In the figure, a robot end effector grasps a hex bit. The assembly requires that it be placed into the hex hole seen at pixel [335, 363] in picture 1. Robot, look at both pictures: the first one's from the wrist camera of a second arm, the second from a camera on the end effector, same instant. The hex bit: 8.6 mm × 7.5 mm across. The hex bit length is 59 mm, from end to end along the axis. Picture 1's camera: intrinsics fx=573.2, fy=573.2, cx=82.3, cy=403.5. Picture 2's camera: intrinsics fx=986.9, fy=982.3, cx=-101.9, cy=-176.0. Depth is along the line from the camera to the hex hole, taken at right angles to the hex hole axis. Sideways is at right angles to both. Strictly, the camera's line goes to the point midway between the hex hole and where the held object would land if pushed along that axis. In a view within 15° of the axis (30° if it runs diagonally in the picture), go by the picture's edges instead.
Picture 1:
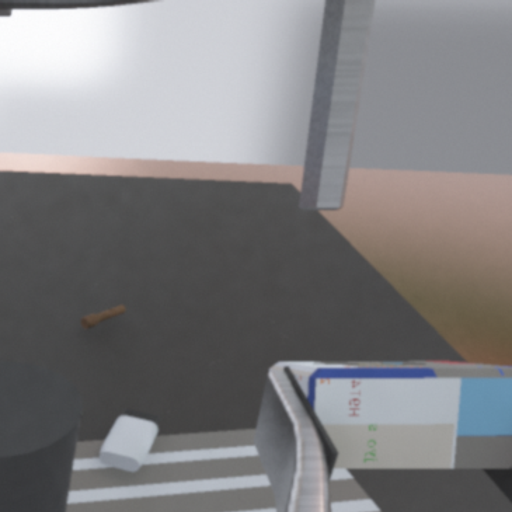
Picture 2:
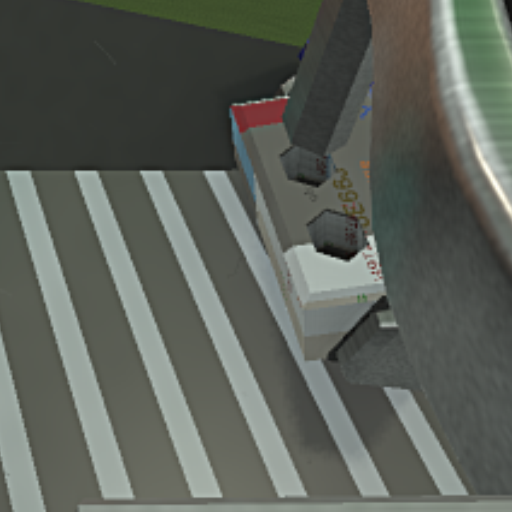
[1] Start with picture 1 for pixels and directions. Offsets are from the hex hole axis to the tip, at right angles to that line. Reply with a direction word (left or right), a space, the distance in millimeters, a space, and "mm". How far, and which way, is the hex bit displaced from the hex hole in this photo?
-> left 4.1 mm
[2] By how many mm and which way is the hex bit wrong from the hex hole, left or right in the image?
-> 4.1 mm left
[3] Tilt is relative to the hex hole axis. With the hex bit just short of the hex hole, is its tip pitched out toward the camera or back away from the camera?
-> Back away from the camera
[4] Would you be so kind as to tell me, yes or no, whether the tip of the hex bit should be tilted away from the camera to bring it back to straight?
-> No
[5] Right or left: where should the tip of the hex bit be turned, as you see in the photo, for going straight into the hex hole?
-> right
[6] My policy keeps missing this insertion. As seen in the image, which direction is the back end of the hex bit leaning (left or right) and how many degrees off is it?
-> Right, 5 degrees
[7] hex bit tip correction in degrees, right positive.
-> 5
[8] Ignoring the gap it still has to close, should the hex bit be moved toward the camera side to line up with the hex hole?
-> Yes
